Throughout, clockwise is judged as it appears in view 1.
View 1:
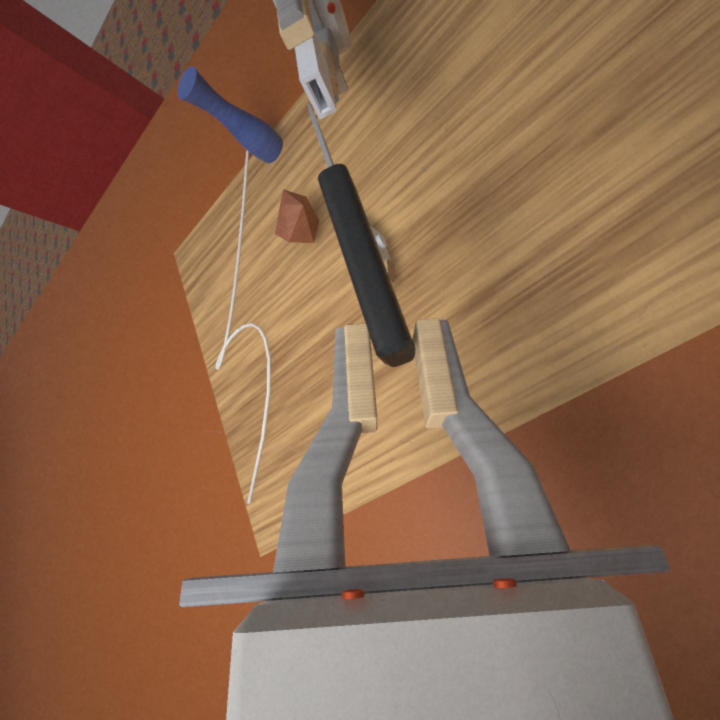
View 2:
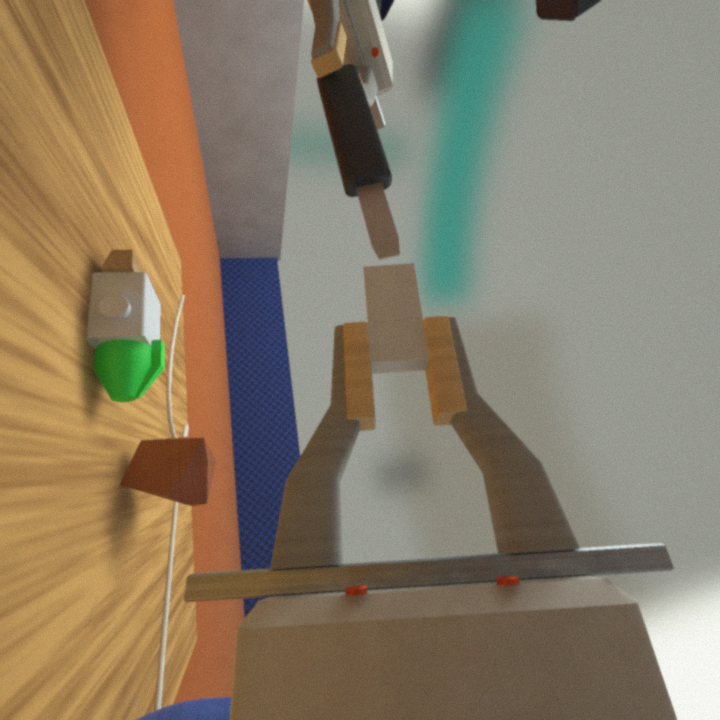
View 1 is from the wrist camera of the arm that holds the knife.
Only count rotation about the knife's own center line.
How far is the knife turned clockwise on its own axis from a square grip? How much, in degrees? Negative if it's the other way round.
-15.1

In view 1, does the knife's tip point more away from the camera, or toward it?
Away

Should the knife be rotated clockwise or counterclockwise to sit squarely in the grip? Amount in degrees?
Clockwise, 15.1°
